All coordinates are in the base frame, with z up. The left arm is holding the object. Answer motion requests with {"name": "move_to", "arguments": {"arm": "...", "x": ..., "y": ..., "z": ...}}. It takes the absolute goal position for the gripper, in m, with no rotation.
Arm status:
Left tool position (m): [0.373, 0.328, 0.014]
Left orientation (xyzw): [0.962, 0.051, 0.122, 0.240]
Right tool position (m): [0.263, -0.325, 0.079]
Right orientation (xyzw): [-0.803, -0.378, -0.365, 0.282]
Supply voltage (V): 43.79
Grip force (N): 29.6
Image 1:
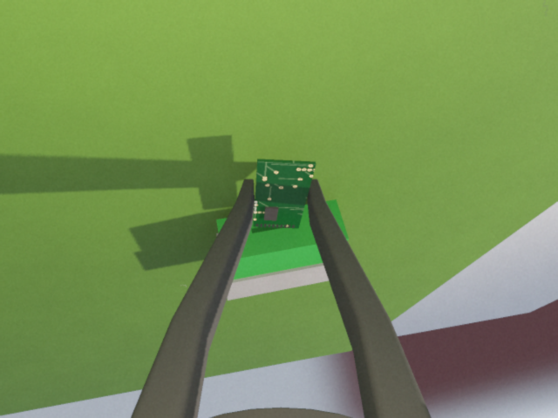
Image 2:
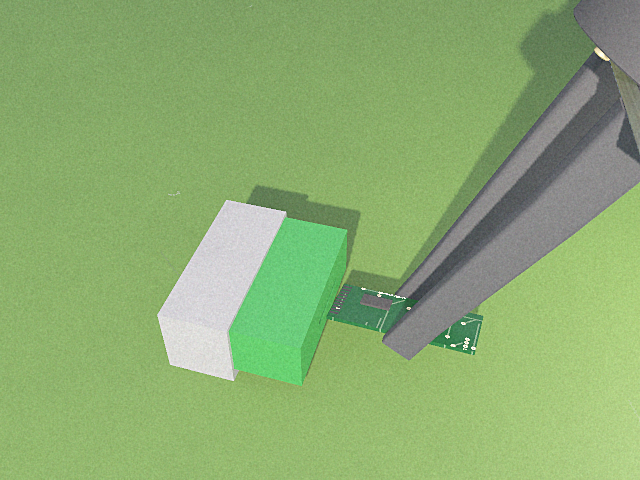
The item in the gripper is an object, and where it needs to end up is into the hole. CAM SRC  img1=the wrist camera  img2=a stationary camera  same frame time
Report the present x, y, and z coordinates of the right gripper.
[0.263, -0.325, 0.079]
